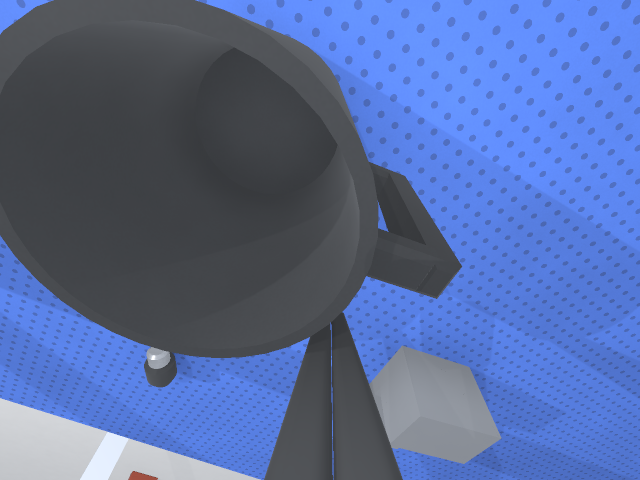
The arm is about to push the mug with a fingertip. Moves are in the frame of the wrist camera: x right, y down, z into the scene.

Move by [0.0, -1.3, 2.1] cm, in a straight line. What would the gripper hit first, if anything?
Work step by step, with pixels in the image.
Path of the gripper's tip: [330, 315] to [330, 271]
Height above the table: 7.5 cm to 5.0 cm
Nothing is in the way.
Answer: Nothing
